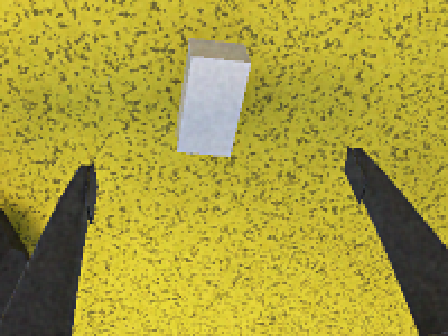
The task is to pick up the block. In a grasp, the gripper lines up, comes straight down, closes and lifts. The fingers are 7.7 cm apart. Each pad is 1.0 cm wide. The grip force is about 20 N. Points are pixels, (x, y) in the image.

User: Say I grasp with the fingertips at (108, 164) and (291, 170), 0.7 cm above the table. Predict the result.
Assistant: The fingers miss it, and close on air.
